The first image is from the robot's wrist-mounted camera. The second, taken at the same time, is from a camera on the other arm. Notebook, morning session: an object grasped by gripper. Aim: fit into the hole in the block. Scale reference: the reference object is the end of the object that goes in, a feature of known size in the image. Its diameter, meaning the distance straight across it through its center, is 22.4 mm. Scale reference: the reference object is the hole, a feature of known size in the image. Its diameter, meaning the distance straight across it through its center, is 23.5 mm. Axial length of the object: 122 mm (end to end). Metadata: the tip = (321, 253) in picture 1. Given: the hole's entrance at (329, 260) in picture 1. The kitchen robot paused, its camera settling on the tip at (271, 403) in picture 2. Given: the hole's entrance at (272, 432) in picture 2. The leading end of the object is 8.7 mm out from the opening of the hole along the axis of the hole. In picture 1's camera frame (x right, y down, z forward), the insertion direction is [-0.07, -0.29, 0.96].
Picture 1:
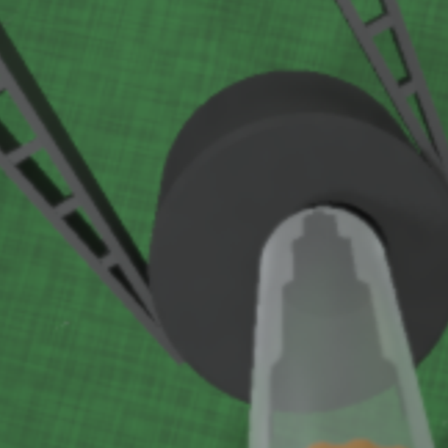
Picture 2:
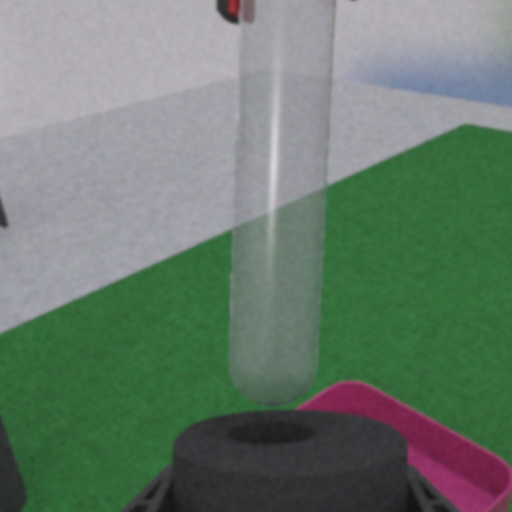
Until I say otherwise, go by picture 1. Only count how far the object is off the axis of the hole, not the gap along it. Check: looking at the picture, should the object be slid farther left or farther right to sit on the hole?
Farther right
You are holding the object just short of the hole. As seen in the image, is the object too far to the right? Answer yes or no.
No
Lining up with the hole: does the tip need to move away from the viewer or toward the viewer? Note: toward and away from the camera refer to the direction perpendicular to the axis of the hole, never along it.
away
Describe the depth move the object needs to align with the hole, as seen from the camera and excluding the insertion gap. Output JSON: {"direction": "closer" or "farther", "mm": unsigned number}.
{"direction": "farther", "mm": 4.5}
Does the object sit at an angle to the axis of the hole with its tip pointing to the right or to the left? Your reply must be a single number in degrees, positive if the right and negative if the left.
2.9
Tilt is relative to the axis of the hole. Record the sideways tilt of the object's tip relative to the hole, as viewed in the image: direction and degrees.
Right, 2.9°
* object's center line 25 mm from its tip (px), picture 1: (325, 295)
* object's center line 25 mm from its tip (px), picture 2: (275, 306)
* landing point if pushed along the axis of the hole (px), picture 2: (271, 437)
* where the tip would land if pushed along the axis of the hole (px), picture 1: (318, 240)
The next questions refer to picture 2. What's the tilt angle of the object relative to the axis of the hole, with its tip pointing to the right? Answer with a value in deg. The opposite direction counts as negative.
-2.5
